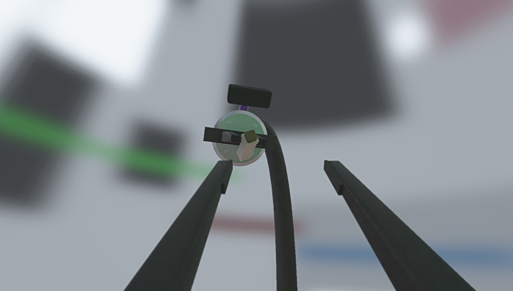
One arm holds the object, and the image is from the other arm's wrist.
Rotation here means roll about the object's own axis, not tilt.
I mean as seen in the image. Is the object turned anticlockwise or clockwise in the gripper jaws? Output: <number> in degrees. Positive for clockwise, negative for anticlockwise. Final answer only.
-27
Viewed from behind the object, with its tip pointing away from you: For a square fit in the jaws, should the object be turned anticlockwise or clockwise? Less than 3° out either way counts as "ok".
anticlockwise
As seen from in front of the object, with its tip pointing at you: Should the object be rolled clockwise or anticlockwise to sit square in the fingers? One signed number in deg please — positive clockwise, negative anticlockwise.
27
